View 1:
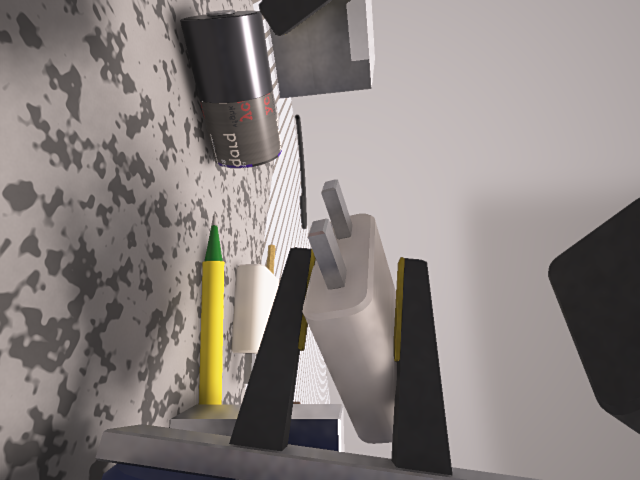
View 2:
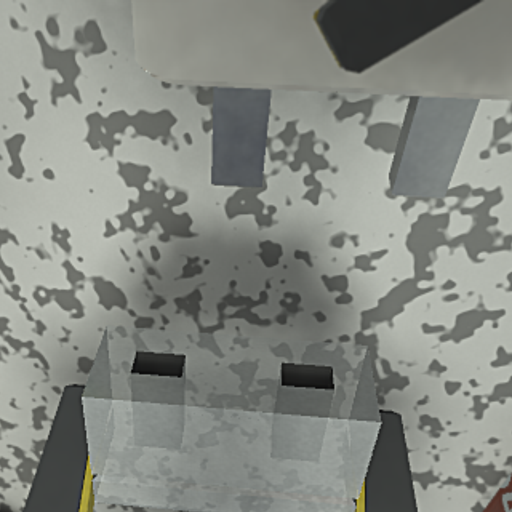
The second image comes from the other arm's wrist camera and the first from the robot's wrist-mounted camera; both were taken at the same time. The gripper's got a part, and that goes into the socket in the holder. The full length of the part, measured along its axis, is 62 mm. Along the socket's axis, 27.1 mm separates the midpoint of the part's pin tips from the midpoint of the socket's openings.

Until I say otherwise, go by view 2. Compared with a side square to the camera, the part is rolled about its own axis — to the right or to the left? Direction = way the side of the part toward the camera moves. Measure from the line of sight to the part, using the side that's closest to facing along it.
Right

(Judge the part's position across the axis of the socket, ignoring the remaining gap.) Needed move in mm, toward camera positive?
6 mm

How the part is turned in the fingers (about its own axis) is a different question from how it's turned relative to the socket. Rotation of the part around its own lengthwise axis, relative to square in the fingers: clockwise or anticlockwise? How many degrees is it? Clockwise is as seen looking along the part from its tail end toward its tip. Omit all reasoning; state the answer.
0.1 degrees clockwise

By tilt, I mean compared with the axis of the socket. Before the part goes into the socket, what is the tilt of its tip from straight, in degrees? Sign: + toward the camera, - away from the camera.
-10.4°

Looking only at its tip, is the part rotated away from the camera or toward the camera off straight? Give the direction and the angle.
Away from the camera, 10.4°
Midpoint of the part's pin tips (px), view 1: [323, 203]
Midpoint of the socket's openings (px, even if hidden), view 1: [335, 74]
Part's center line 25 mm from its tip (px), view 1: [352, 283]
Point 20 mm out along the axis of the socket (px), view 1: [344, 159]
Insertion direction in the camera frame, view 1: [-0.12, -0.86, -0.49]
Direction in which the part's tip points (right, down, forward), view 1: [-0.30, -0.84, -0.46]
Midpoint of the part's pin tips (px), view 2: [325, 184]
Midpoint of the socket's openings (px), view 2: [232, 369]
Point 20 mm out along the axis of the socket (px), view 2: [242, 250]
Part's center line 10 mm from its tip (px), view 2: [339, 108]
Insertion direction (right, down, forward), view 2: [-0.02, 0.76, 0.65]
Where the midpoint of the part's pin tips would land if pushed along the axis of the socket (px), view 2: [297, 353]
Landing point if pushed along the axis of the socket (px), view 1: [307, 85]
